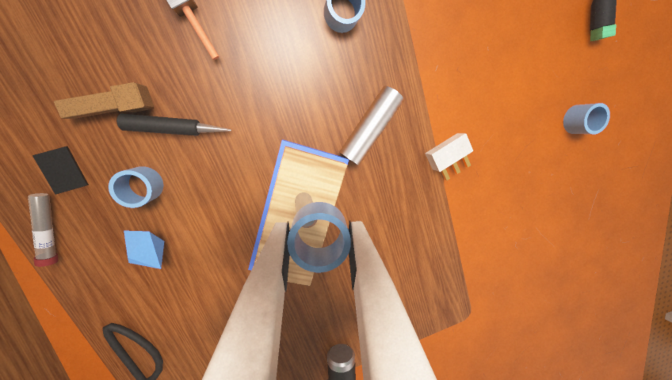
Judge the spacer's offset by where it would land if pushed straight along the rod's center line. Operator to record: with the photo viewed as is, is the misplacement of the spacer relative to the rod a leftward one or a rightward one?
Rightward
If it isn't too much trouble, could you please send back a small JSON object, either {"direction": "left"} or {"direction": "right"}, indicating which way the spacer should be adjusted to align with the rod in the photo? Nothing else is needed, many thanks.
{"direction": "left"}
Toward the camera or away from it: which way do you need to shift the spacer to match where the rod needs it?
Away
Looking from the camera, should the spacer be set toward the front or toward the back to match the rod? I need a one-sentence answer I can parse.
It should be set toward the back.
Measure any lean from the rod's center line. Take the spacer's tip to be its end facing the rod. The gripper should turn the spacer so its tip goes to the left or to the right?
So the tip goes to the left.
